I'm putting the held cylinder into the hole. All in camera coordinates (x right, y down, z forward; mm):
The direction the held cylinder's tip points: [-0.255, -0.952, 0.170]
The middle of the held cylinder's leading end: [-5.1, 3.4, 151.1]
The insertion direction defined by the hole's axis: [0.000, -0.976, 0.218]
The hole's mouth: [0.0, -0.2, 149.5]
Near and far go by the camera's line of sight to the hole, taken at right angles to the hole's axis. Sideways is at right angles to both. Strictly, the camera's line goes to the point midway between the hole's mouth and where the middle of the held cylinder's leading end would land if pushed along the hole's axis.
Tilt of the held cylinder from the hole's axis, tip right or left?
Left
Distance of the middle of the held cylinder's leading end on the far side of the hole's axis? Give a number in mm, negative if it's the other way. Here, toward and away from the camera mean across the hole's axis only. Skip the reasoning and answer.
2.5
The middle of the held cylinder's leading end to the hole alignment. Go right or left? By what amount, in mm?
Right, 5.1 mm
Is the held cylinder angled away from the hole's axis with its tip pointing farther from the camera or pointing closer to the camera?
Closer
